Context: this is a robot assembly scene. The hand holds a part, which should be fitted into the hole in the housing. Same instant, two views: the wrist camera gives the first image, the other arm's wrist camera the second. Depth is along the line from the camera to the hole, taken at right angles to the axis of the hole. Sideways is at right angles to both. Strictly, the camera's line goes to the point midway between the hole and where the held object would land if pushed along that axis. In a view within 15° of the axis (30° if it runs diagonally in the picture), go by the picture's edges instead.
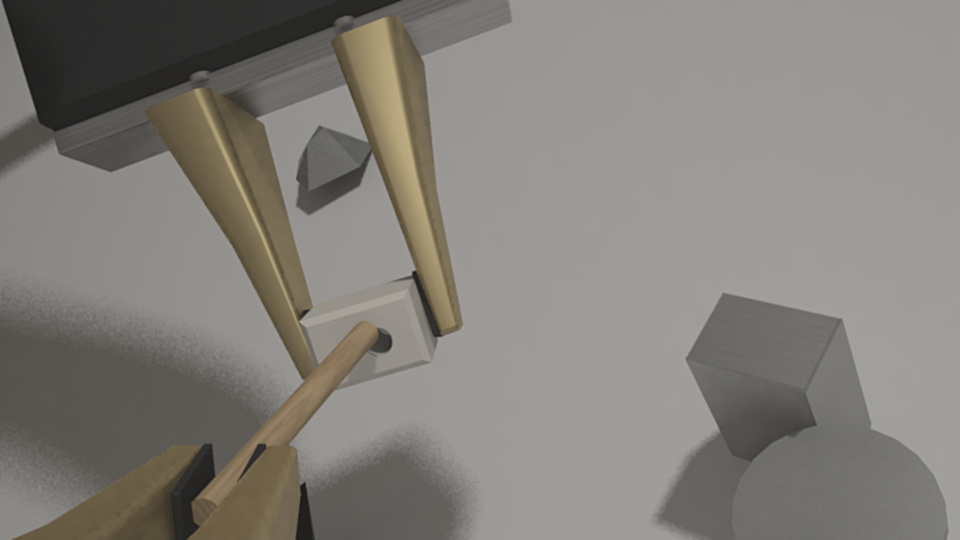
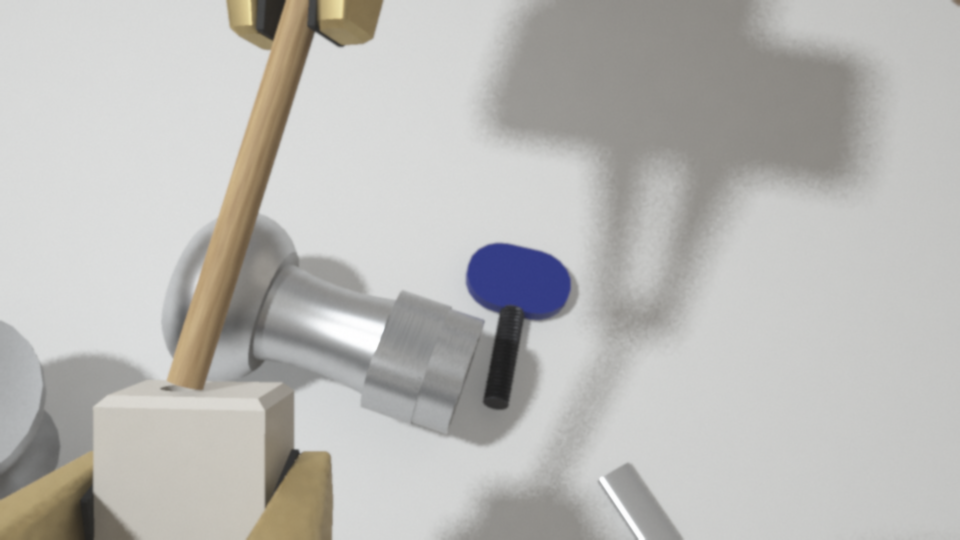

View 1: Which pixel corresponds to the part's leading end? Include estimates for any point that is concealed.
(366, 332)

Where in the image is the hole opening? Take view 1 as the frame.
(378, 341)

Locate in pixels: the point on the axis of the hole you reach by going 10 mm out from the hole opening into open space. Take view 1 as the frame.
(371, 354)

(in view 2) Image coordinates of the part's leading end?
(184, 384)

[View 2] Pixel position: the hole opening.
(181, 387)

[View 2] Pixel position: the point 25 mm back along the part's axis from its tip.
(237, 218)

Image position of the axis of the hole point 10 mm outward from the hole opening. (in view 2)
(181, 319)

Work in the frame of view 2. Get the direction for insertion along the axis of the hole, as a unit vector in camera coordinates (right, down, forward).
[-0.01, 1.00, 0.04]

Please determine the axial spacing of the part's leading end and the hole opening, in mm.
1

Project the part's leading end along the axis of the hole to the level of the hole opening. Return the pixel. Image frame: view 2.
(184, 391)

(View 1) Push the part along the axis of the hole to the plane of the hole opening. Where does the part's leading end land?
(367, 331)

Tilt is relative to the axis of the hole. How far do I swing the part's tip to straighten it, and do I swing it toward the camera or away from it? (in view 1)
16°, away from the camera

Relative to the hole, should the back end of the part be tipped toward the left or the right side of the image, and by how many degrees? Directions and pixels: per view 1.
Toward the right side, 5 degrees

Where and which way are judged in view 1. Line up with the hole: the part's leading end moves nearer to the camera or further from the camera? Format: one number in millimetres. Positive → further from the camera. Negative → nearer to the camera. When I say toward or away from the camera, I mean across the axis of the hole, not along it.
1

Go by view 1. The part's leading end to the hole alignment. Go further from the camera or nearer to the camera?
Further

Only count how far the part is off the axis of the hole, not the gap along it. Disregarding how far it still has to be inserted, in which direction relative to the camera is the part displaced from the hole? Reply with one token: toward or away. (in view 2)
toward

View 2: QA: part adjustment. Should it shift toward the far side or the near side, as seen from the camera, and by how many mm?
Far side, 3 mm

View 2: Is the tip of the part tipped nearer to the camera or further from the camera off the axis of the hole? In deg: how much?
1° nearer

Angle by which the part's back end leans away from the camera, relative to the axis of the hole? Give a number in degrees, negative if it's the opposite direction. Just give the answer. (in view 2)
1
